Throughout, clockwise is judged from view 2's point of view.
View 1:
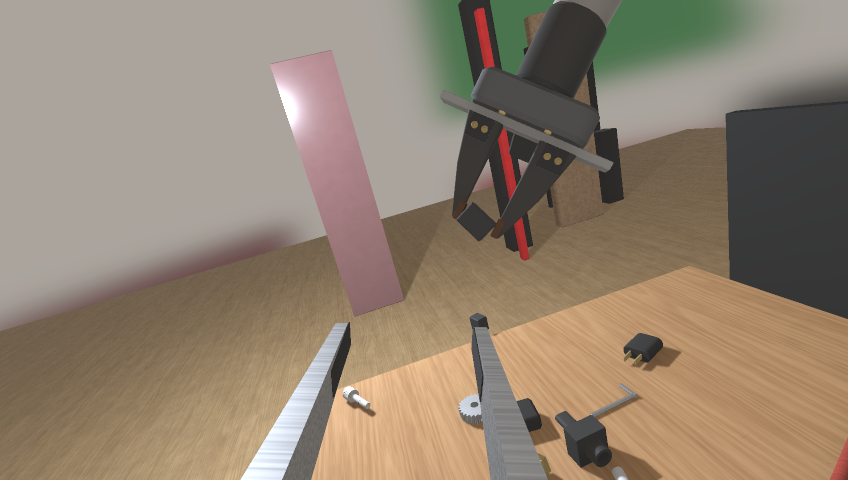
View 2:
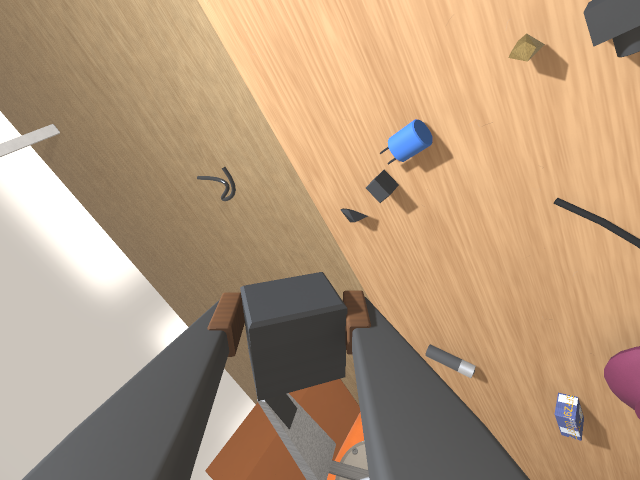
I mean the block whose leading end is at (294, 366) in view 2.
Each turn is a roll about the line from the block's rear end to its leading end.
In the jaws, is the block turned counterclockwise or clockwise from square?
Counterclockwise
